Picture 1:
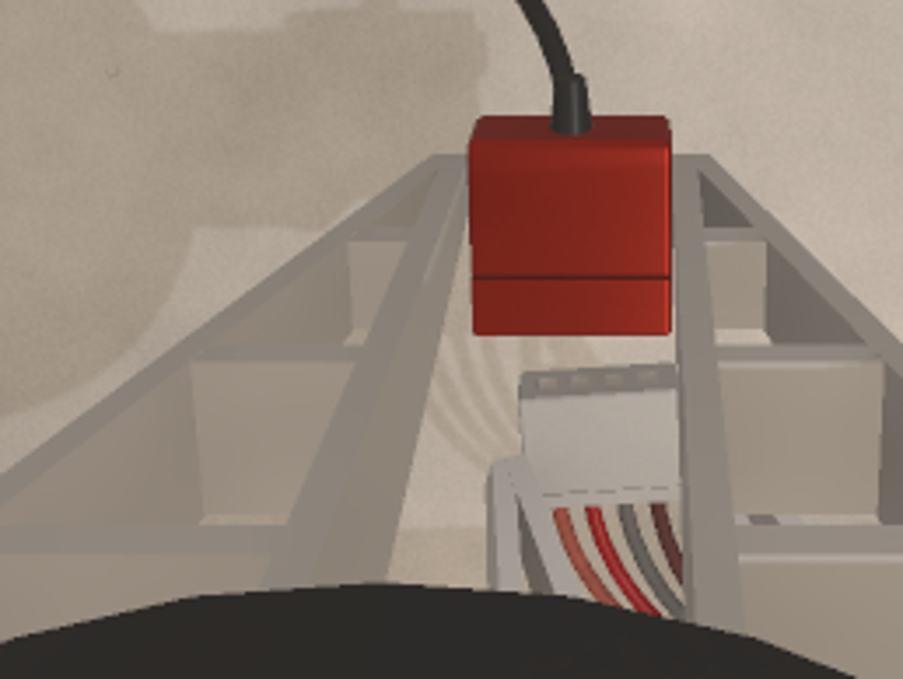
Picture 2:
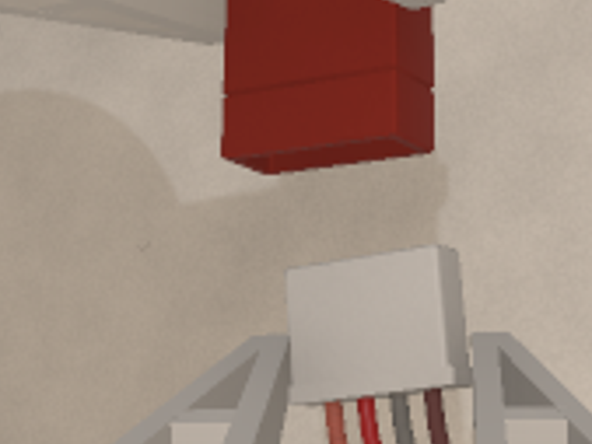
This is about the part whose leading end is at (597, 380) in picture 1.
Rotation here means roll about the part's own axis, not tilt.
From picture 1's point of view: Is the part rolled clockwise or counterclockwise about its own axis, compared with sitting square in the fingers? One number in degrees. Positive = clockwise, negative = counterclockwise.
24.2
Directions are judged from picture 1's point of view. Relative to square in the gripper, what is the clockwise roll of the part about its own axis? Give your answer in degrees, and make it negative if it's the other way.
24.2
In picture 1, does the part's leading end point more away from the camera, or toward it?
Toward
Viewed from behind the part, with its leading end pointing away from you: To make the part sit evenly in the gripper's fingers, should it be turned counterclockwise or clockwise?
Clockwise
